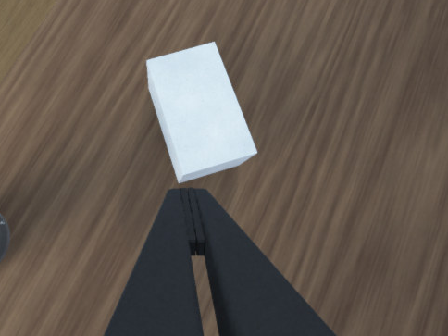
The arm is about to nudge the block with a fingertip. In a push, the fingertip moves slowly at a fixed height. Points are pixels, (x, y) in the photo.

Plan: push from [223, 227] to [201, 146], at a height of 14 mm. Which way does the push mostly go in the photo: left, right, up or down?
up

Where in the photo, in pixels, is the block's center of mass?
[195, 116]

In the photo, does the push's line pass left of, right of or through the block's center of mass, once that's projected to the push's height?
Through it

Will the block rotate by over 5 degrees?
No.
